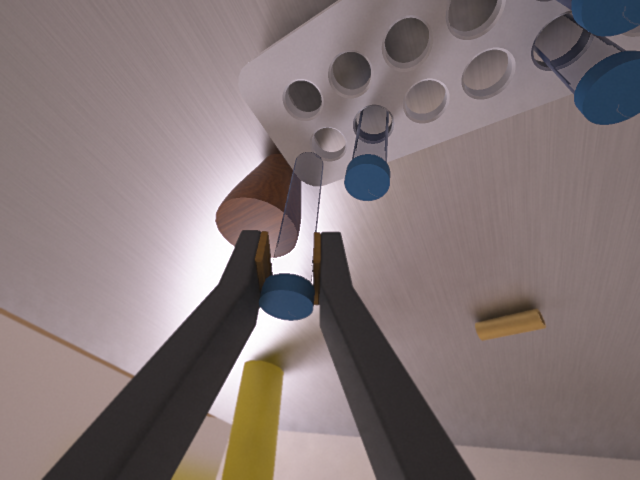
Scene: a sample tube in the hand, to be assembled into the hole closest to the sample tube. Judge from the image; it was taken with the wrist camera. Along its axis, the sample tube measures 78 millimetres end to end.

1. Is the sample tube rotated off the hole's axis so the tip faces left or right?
Left
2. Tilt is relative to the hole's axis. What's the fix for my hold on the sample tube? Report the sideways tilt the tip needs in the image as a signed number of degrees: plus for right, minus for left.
5°
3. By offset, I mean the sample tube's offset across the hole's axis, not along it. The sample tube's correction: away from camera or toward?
Toward the camera.
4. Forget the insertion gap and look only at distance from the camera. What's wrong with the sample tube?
Too far from the camera.
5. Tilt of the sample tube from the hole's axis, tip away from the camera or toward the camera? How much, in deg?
Away, 3°
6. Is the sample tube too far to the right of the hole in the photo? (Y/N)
N
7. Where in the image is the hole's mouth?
(328, 144)
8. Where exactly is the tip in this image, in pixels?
(309, 163)
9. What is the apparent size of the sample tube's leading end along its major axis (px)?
26 px
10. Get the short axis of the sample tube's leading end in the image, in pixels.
22 px
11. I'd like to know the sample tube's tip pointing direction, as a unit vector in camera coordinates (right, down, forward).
[0.06, -0.71, 0.70]
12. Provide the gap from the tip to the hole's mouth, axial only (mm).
12.0 mm
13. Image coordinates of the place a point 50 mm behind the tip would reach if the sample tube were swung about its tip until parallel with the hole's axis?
(283, 240)
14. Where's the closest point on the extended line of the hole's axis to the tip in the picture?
(324, 158)
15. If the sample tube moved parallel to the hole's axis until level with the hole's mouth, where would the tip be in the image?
(313, 150)
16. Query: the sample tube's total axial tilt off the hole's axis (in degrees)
6°
